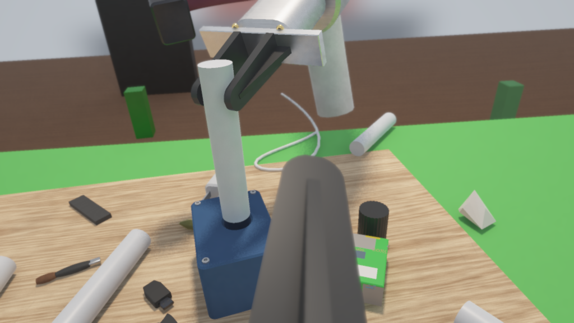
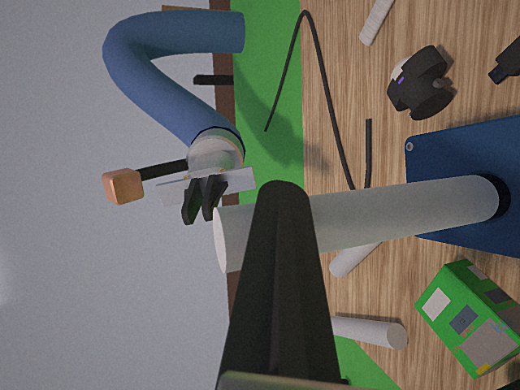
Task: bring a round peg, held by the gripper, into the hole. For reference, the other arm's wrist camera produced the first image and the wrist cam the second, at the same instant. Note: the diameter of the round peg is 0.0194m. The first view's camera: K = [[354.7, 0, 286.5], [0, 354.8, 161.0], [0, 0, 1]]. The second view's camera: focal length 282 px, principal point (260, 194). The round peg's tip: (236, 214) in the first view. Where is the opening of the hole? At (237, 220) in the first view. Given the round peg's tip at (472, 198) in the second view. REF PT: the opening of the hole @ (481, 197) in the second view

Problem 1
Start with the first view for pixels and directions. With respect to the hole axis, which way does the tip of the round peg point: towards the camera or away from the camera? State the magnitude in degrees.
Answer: 0.0 degrees
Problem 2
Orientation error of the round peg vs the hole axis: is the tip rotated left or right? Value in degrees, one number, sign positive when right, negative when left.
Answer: 0.0
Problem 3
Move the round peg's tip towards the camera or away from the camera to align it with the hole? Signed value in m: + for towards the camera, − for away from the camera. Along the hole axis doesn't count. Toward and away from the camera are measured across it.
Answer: 0.0000
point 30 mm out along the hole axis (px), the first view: (232, 184)
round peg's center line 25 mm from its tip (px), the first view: (232, 183)
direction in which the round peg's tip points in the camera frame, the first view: [0.05, 0.88, 0.48]
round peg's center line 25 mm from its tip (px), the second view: (425, 206)
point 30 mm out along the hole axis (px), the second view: (426, 206)
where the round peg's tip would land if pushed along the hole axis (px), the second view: (481, 197)
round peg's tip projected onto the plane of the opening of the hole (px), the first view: (237, 220)
